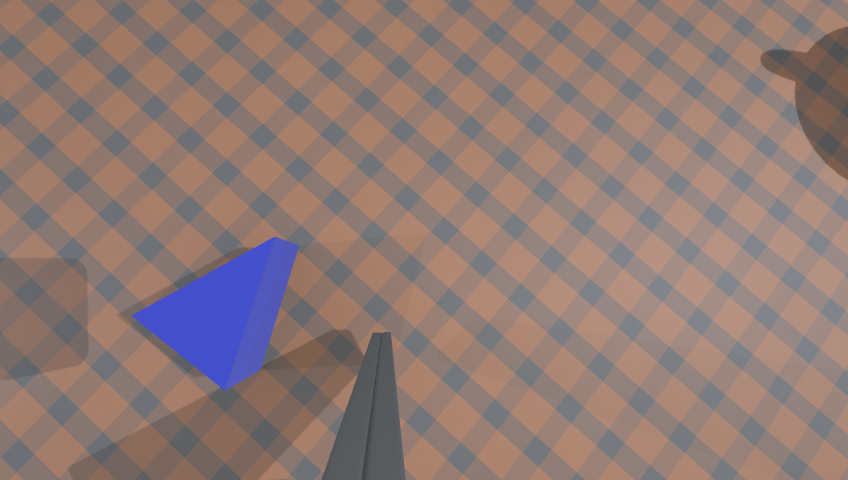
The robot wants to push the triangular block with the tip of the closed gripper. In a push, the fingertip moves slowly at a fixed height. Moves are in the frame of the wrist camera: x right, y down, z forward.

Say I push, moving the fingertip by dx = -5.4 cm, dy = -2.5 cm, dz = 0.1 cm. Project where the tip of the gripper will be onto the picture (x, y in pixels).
(241, 283)

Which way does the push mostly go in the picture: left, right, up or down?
left

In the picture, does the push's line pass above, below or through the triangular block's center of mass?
Above it

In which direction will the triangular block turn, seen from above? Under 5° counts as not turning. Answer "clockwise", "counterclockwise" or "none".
counterclockwise

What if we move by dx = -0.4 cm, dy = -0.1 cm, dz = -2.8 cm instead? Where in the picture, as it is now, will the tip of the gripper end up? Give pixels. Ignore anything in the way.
(357, 374)

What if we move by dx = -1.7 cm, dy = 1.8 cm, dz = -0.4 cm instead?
(334, 400)

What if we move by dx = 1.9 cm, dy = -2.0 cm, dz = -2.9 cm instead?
(433, 313)

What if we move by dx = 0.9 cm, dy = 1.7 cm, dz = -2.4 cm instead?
(400, 429)
